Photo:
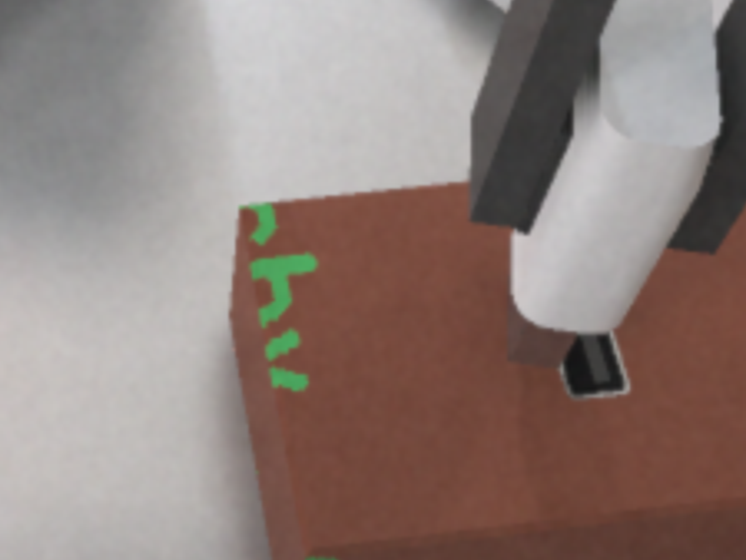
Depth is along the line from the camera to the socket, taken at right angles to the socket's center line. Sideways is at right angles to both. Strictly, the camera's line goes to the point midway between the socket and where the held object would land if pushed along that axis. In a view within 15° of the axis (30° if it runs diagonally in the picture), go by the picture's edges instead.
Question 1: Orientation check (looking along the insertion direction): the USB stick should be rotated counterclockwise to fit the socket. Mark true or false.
True
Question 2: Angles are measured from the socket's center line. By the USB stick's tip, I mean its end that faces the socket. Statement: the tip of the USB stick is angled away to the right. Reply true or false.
false
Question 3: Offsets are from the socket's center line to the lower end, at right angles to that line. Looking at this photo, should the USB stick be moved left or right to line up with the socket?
It should be moved right.
